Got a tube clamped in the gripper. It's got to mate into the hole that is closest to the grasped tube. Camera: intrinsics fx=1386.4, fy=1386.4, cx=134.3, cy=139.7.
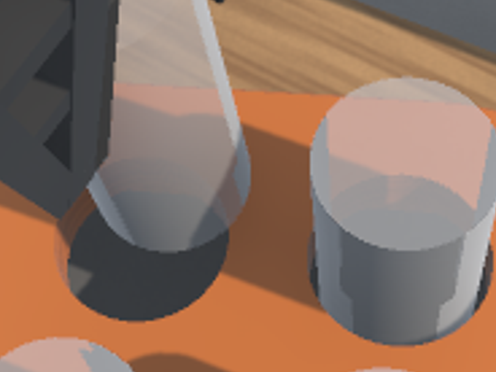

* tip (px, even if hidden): [173, 181]
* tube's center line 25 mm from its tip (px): [127, 66]
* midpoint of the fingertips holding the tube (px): [113, 44]
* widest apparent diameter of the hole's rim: 177 px
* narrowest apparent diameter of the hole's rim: 162 px
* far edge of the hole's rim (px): [115, 161]
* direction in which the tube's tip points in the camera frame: [0.18, 0.42, 0.89]
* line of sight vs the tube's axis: 25°
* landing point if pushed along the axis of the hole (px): [176, 191]
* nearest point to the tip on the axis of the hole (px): [136, 227]
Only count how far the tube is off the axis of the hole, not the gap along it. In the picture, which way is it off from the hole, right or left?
right
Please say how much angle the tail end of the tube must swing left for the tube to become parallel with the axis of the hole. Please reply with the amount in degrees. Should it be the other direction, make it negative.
-2
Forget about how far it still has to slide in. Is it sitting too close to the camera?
No
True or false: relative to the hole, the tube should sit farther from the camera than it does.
False
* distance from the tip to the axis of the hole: 6 mm
